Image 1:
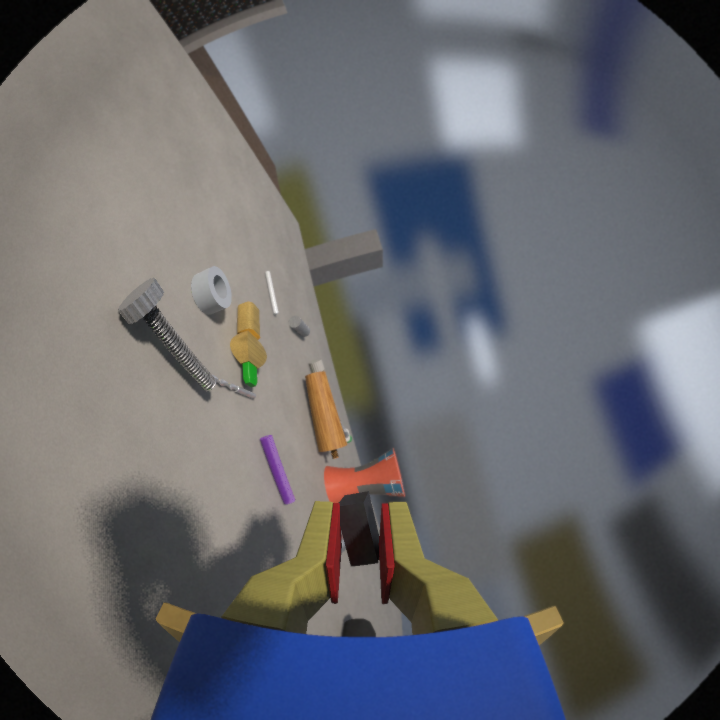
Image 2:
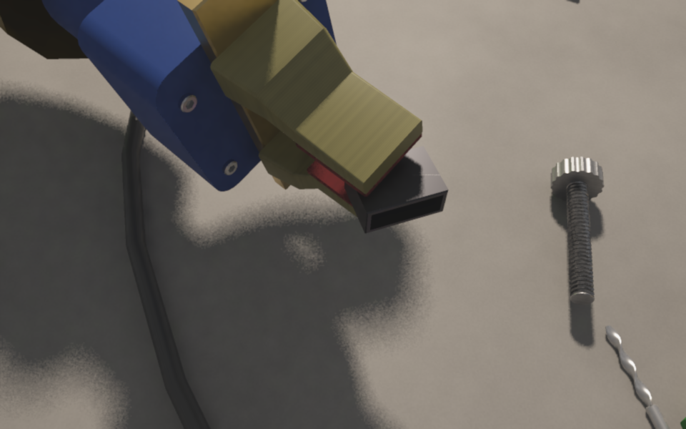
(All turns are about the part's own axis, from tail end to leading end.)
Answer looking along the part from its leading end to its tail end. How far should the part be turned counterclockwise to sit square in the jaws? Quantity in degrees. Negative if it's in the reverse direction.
+13
